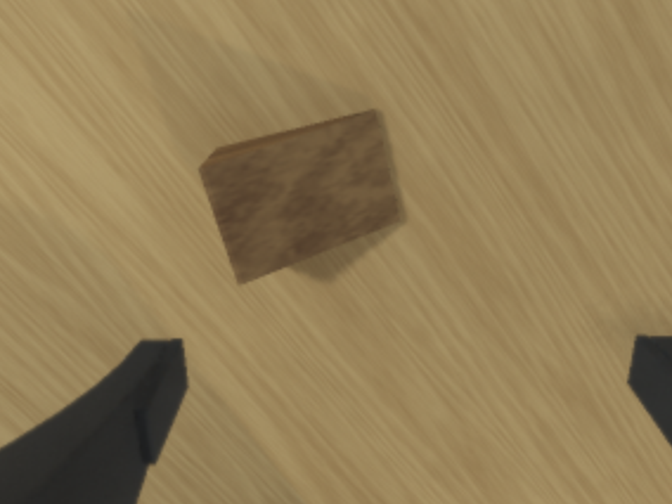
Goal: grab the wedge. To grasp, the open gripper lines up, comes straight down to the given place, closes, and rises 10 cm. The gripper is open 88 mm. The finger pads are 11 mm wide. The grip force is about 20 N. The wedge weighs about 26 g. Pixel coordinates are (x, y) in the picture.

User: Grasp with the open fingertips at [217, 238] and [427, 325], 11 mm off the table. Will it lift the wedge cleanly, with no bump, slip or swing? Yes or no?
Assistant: No
